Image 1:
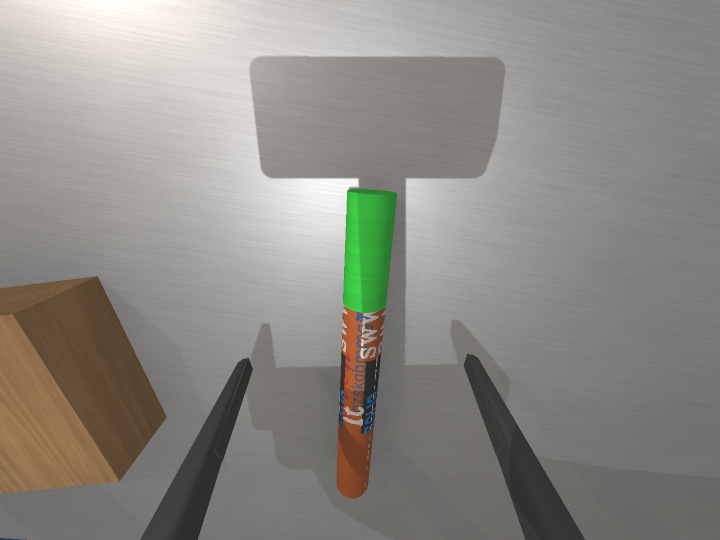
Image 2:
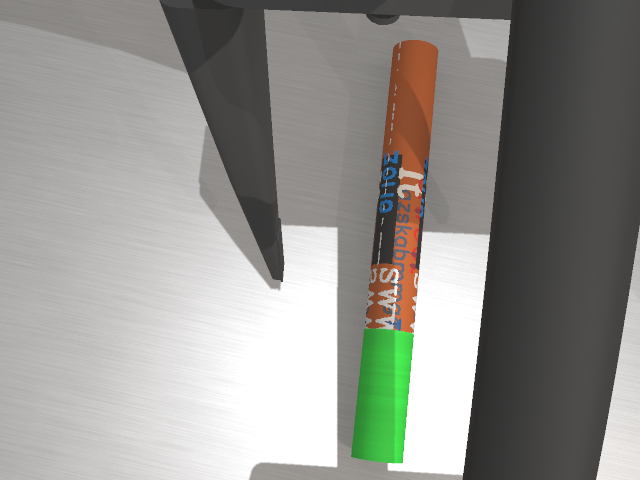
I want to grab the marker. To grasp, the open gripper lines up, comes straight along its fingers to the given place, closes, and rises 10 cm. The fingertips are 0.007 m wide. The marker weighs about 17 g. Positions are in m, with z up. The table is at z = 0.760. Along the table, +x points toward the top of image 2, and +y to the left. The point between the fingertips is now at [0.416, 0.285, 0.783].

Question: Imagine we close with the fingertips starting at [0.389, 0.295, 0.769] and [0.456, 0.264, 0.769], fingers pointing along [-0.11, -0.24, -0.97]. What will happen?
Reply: A finger hits the marker on the way in.
